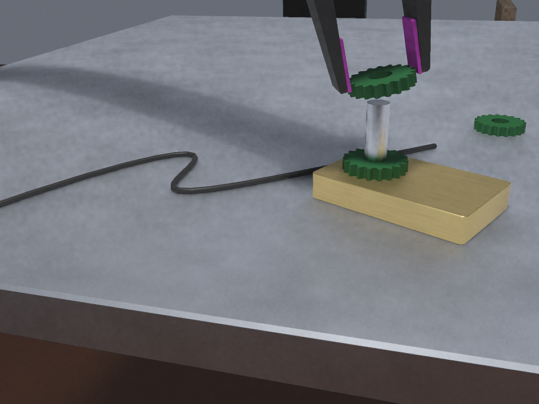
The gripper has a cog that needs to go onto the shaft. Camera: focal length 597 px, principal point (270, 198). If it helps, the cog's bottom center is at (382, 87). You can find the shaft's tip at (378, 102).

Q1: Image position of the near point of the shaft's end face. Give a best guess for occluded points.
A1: (378, 105)

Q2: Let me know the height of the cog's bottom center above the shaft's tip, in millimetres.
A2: 9.3

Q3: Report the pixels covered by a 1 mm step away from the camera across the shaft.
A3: 0.4

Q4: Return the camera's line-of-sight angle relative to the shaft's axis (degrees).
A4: 75

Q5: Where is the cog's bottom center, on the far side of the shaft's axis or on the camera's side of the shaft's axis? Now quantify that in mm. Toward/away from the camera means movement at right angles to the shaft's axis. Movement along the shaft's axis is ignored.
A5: Can't tell exactly from this view: somewhere between 7.0 mm to the camera's side and 4.0 mm to the far side. A closer look or another angle would help.

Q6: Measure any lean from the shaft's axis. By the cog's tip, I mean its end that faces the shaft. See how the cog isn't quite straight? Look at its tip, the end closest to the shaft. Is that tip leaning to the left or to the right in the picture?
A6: Right

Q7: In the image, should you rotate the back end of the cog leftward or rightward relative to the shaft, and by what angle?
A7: Rightward, 11°

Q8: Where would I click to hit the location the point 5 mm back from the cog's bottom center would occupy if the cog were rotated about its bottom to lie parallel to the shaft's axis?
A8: (382, 78)

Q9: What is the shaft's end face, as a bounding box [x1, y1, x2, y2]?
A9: [366, 99, 390, 105]

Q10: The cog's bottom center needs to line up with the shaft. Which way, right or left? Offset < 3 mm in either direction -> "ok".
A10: ok

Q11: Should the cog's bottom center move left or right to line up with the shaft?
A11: Left

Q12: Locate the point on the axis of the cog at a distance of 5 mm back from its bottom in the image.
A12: (380, 79)

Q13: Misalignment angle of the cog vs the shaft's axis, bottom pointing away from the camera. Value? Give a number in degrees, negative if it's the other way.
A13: 4

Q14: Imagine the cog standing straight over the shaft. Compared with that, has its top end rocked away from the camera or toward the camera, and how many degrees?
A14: Toward the camera, 4 degrees.

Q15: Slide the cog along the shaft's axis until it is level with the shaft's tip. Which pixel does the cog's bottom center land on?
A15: (381, 103)

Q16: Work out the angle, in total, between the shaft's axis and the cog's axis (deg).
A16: 12
